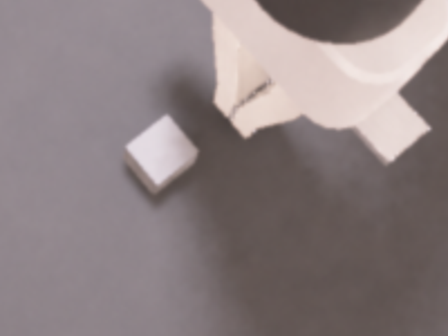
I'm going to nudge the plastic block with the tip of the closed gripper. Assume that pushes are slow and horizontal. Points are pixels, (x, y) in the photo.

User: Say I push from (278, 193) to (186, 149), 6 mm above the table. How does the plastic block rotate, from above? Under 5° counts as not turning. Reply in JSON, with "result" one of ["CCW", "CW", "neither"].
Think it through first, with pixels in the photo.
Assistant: In the photo, it goes mostly left.
The center of mass is at (160, 155).
The push's line passes above the center of mass.
Pushing left, above the center of mass, turns it counterclockwise.
Answer: {"result": "CCW"}
